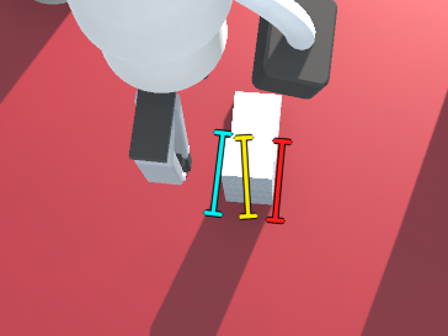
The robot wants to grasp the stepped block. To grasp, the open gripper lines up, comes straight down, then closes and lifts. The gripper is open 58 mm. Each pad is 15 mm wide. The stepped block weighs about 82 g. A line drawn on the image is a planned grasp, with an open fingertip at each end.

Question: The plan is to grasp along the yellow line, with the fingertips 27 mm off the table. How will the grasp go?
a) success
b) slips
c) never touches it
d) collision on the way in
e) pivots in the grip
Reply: a
